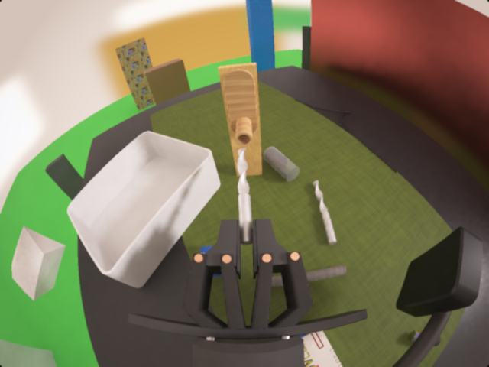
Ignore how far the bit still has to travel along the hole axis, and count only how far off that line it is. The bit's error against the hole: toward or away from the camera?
Away

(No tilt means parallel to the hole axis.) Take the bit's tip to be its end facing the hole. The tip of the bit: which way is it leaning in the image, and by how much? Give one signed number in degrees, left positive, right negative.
3°

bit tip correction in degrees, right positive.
3

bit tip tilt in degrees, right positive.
-3

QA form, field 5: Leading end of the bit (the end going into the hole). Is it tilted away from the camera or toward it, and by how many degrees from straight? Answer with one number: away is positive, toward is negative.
-8°

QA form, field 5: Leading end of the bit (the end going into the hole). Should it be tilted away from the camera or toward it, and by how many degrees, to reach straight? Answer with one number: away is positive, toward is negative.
8°

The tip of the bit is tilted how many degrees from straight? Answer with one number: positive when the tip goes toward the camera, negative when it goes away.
+8°

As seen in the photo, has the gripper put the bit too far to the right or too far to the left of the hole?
It has put it too far to the left.

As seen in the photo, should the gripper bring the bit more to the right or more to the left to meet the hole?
It should bring it more to the right.

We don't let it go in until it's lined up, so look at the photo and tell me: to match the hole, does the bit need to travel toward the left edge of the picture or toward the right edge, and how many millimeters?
Toward the right edge, 1.7 mm
